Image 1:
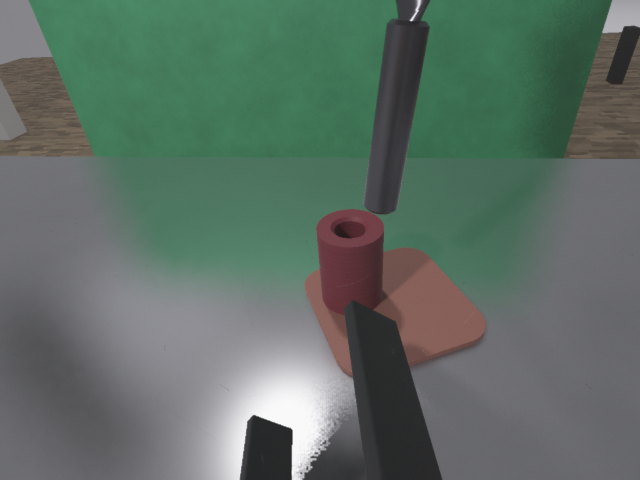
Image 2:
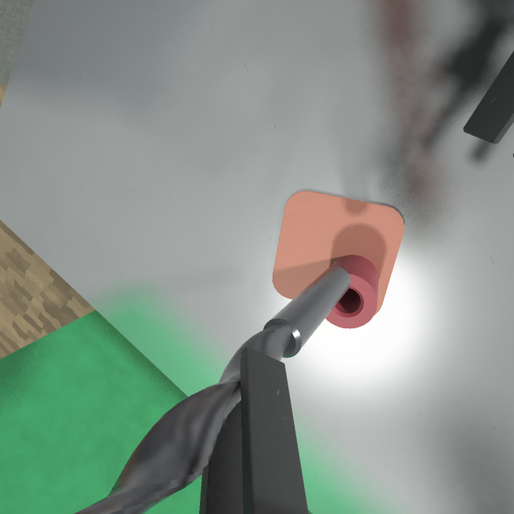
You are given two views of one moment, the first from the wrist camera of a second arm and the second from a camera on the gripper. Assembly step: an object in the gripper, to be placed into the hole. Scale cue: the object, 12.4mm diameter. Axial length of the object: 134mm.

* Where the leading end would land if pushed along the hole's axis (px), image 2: (341, 269)
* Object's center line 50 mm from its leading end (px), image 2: (293, 325)
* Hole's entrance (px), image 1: (349, 226)
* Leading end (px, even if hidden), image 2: (336, 279)
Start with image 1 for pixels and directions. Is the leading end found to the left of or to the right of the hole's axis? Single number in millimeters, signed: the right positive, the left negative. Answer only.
+11.5
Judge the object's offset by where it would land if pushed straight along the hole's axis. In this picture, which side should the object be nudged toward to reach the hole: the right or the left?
It should be nudged toward the left.
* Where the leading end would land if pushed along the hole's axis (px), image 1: (378, 243)
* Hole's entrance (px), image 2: (346, 301)
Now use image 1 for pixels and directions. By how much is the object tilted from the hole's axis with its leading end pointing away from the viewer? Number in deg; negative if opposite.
-5
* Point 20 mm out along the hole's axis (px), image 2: (341, 318)
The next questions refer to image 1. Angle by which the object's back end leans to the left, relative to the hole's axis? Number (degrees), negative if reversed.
-7
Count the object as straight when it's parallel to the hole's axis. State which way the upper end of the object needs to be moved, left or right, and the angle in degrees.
Left, 7 degrees
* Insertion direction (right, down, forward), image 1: [0.07, 0.81, 0.58]
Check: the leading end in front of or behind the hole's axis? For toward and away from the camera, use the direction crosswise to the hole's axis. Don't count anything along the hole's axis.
In front
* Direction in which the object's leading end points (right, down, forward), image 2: [0.48, -0.24, 0.84]
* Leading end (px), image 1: (379, 208)
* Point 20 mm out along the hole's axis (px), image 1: (348, 183)
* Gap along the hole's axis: 16.0 mm
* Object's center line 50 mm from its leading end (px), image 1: (402, 59)
